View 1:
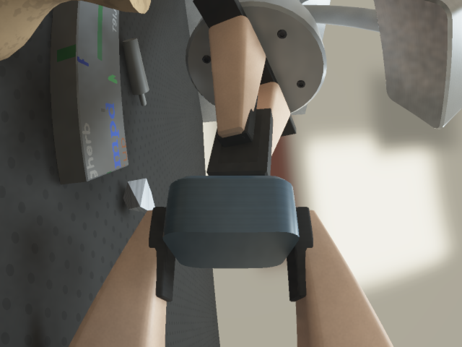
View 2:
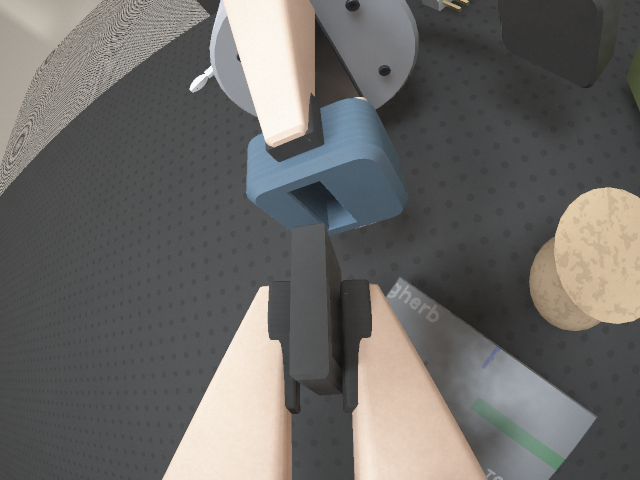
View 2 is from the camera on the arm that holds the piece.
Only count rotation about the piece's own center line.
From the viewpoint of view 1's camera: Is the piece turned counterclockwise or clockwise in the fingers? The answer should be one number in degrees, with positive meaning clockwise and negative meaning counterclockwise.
12

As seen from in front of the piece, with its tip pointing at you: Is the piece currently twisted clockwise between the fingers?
Yes

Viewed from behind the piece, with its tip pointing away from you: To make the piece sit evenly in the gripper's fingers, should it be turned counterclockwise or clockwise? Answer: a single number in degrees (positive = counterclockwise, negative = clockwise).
-12

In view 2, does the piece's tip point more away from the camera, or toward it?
Away
